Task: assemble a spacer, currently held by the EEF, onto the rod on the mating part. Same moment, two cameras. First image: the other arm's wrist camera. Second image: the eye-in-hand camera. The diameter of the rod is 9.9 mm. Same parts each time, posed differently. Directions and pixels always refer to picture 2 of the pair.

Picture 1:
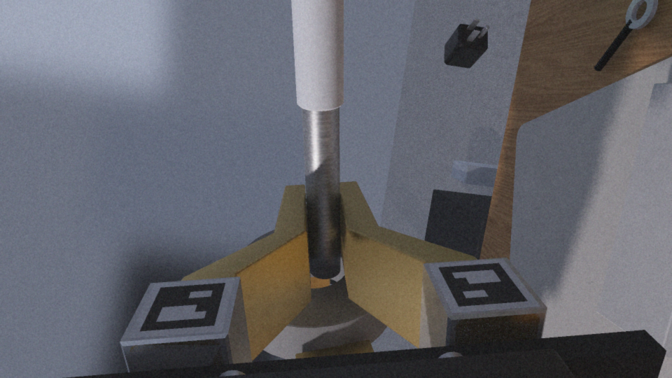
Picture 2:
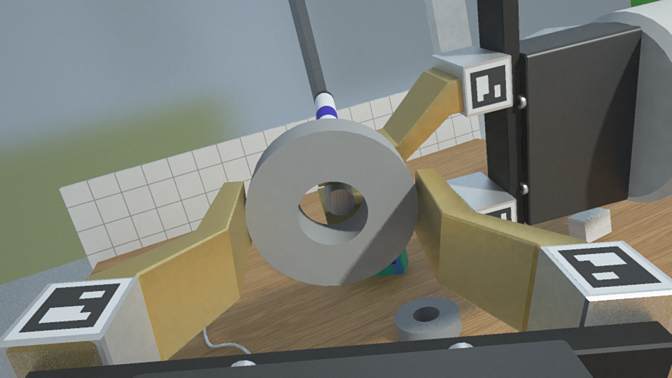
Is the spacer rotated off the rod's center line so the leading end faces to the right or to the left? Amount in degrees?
0.0 degrees
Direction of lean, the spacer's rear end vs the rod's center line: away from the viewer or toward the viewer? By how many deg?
0.0 degrees
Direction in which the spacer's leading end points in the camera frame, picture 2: [-0.06, -0.40, 0.91]

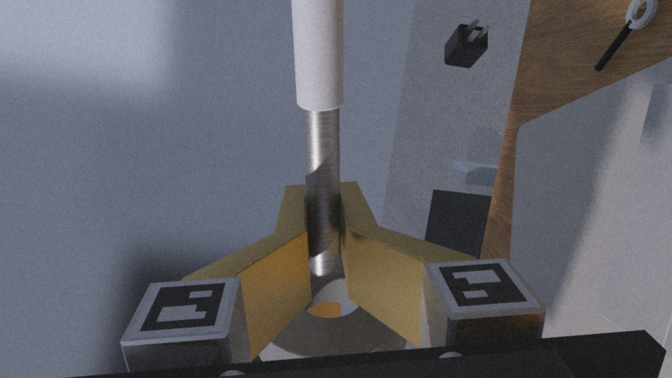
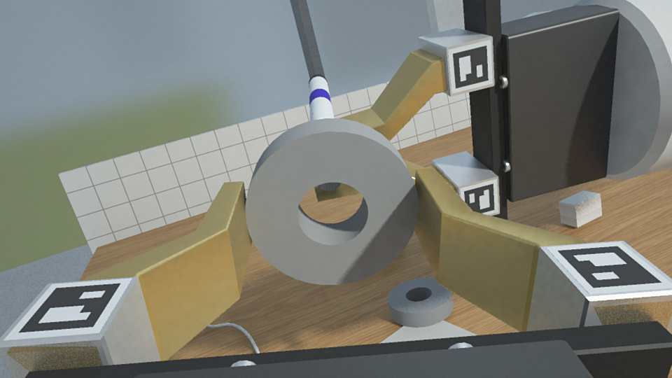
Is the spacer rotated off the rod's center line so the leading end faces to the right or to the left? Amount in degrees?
Right, 0.2 degrees
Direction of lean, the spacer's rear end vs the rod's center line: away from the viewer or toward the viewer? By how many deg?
Toward, 0.2 degrees
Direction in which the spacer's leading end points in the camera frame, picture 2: [-0.06, -0.42, 0.90]

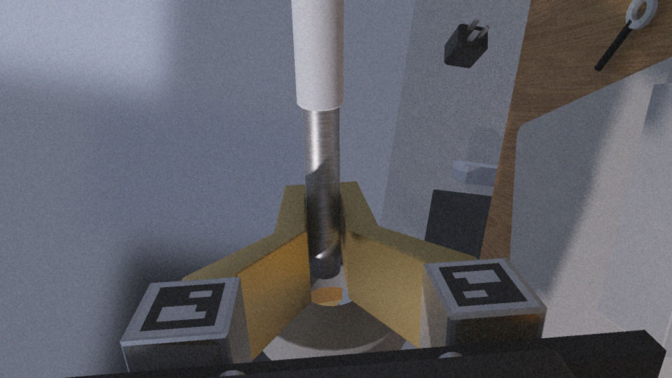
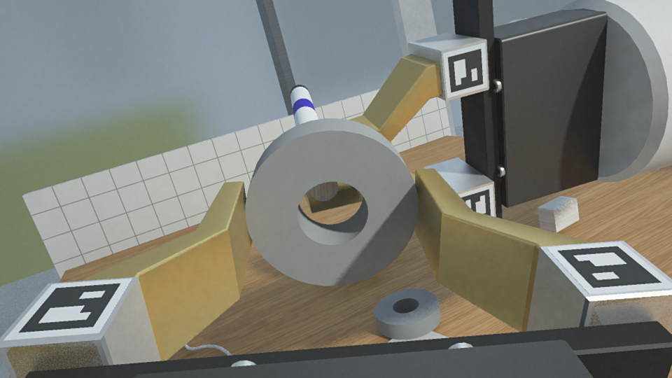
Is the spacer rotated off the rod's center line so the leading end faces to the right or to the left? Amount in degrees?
Right, 3.8 degrees
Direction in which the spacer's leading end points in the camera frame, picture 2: [-0.06, -0.40, 0.91]

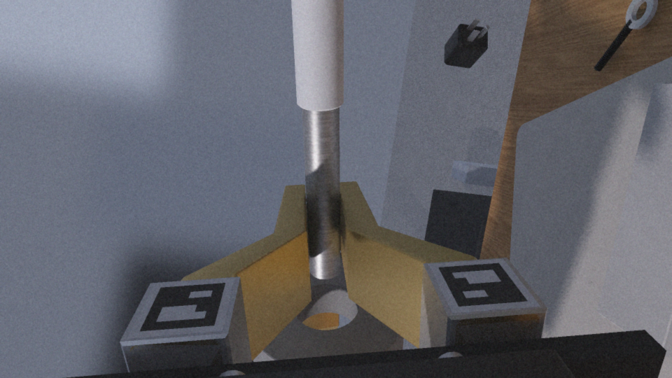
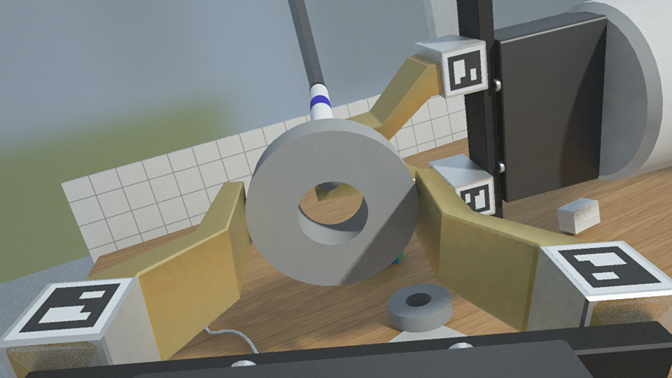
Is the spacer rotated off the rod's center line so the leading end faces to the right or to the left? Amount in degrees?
0.0 degrees
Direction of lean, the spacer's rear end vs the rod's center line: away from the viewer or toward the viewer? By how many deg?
0.0 degrees
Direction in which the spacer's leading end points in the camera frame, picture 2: [-0.06, -0.40, 0.91]
